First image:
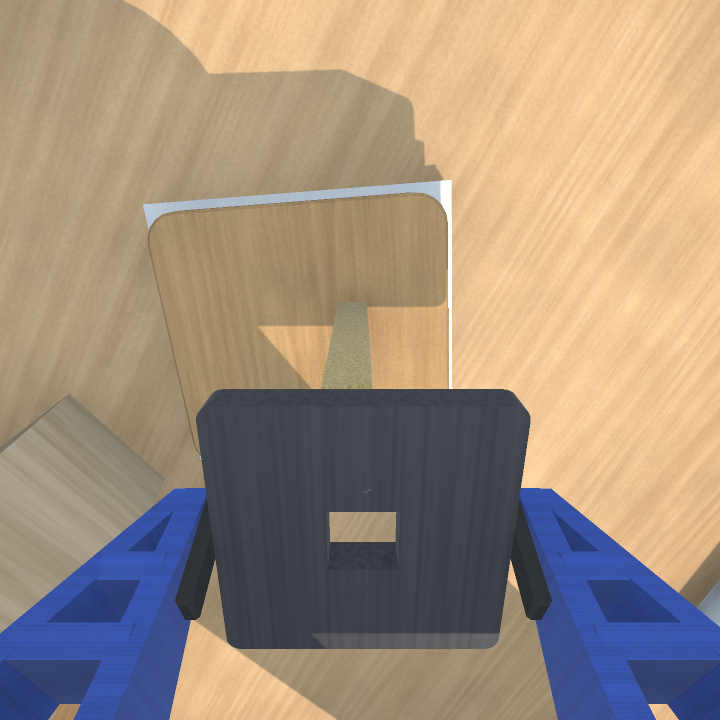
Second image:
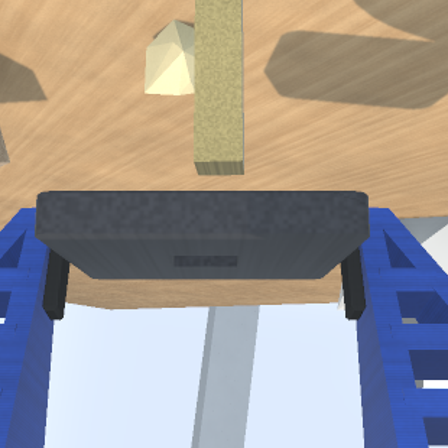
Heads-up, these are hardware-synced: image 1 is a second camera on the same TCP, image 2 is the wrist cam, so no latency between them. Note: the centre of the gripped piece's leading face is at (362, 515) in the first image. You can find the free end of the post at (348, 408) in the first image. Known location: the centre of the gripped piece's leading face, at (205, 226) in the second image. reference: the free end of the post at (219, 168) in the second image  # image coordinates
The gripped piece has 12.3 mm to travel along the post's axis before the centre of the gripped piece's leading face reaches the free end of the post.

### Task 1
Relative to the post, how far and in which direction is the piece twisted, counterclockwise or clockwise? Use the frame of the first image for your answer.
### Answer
It's twisted 4° clockwise.

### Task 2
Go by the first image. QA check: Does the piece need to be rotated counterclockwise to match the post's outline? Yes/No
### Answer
Yes

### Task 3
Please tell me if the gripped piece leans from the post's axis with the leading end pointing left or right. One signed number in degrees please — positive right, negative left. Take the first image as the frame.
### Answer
0

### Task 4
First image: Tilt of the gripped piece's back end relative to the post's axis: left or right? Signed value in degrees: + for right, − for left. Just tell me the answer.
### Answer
0

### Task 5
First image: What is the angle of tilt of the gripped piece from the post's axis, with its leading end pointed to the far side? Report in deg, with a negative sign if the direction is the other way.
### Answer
0

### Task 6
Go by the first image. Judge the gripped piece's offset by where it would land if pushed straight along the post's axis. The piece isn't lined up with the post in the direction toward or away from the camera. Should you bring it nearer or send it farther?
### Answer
Nearer

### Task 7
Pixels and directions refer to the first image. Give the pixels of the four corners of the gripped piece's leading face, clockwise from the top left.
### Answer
(207, 388), (518, 388), (488, 618), (236, 618)

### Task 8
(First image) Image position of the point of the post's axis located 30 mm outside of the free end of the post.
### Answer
(341, 542)

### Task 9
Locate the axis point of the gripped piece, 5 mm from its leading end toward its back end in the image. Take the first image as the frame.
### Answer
(363, 540)

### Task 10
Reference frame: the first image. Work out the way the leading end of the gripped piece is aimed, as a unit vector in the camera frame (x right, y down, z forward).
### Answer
[0.00, -0.35, 0.94]

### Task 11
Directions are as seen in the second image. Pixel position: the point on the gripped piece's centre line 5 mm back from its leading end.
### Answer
(205, 259)

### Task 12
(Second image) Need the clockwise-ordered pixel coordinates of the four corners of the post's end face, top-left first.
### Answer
(193, 161), (242, 160), (244, 174), (198, 175)

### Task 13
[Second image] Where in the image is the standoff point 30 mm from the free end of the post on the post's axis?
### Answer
(220, 349)

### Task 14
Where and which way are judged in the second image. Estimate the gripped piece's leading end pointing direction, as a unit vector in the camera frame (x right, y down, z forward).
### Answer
[0.00, -0.98, 0.21]

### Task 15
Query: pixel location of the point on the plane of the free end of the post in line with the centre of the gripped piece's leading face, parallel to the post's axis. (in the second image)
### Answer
(205, 147)

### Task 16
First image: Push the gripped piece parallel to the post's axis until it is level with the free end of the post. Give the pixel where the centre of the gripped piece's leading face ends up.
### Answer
(362, 466)
